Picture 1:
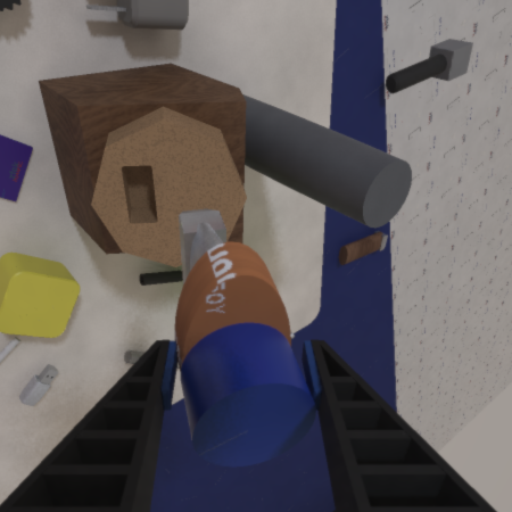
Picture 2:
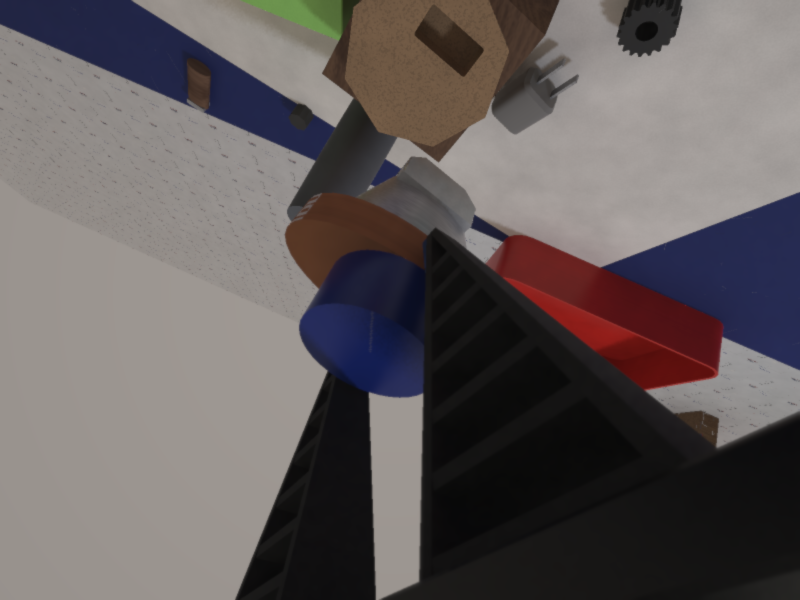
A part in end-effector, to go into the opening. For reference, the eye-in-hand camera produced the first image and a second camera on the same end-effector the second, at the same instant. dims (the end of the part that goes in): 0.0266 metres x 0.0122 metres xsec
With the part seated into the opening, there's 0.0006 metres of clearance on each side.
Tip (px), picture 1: (195, 233)
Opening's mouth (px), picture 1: (140, 195)
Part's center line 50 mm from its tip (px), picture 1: (228, 343)
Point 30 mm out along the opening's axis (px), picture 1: (137, 226)
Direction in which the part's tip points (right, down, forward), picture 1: [-0.22, -0.70, 0.68]
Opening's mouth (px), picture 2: (449, 42)
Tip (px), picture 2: (438, 182)
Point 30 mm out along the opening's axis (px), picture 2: (446, 58)
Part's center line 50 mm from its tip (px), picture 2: (399, 276)
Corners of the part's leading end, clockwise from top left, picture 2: (425, 157), (466, 190), (450, 205), (411, 174)
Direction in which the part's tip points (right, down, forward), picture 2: [0.28, -0.67, 0.69]
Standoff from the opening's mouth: 71.1 mm
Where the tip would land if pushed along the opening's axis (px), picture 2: (447, 112)
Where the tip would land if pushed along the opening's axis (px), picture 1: (187, 155)
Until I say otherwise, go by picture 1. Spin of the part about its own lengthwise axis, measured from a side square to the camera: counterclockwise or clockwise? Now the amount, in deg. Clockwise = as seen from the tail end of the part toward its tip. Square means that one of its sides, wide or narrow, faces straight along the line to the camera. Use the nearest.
Clockwise, 12°
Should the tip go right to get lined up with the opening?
No
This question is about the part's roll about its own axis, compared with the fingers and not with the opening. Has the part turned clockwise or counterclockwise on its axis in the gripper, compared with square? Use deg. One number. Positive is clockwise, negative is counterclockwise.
1
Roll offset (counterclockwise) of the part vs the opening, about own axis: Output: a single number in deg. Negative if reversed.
0
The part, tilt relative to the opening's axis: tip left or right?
Left
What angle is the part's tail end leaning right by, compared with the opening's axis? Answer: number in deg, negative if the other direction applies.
7
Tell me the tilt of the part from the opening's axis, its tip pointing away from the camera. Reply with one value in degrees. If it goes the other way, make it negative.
-5
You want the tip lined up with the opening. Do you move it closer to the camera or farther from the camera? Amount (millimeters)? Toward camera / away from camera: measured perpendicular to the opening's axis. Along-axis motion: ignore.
Farther, 19.6 mm
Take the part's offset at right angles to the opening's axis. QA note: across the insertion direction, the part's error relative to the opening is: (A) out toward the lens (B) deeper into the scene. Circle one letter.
A
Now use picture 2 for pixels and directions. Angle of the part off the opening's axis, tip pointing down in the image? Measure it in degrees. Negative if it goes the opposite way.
-2
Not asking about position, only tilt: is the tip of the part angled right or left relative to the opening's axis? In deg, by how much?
Right, 8°
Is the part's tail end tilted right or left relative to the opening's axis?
Left
